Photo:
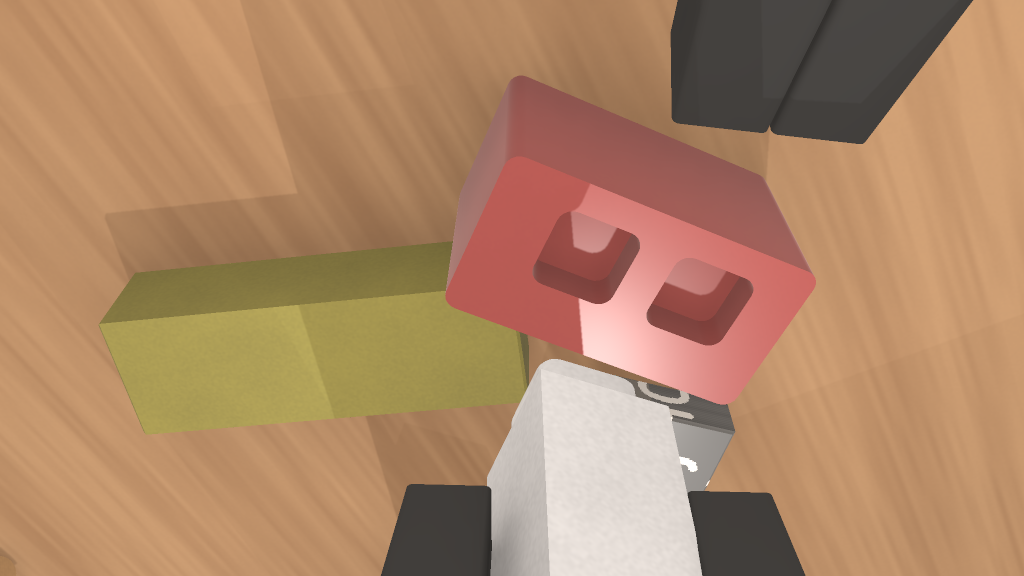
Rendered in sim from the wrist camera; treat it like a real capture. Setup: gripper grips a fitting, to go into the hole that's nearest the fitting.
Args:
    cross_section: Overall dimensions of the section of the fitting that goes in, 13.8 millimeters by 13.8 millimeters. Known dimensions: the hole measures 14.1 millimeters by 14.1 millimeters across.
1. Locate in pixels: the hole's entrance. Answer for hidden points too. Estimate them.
[585, 259]
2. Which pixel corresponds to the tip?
[572, 404]
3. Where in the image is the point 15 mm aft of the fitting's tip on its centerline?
[579, 485]
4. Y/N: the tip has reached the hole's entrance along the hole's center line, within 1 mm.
no
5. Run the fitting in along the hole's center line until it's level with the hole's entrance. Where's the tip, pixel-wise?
[564, 290]
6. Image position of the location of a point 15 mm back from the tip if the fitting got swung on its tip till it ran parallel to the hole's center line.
[577, 482]
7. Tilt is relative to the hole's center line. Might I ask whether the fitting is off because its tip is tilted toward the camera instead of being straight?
Yes
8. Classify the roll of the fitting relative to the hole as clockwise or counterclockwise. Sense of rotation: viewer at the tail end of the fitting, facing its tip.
counterclockwise
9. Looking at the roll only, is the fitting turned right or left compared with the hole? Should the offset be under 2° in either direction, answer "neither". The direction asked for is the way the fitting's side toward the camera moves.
left
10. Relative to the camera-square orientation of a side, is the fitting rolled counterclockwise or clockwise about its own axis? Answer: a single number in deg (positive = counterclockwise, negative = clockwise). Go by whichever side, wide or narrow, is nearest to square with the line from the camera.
-26
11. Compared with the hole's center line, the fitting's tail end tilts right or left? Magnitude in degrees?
1° right
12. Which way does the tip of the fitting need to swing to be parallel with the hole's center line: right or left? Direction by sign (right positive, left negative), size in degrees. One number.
1
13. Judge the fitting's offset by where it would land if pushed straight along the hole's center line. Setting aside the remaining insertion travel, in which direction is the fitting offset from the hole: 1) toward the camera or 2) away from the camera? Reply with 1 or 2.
2
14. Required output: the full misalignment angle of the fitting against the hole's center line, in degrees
2
